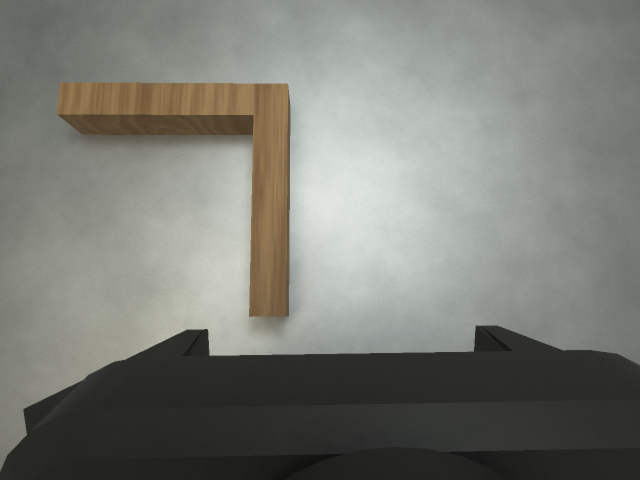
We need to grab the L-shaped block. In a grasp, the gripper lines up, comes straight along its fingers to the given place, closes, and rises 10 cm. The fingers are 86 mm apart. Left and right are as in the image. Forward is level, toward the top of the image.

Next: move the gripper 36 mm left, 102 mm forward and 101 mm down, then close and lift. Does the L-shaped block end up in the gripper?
Yes

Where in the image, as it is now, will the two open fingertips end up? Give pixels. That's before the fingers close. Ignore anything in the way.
[194, 156] and [340, 155]

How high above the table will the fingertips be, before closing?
7 mm

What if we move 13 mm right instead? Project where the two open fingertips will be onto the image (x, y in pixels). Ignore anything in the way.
[249, 346] and [513, 342]

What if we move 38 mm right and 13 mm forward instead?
[327, 306] and [585, 302]
